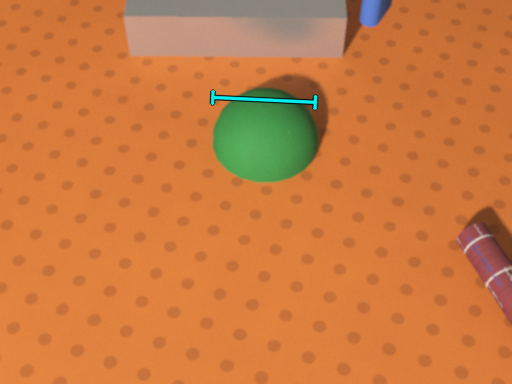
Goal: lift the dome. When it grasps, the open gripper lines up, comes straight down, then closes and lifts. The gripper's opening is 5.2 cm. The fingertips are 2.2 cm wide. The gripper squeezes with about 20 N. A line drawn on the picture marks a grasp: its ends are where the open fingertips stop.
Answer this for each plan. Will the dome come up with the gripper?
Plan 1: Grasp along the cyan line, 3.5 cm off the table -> No.
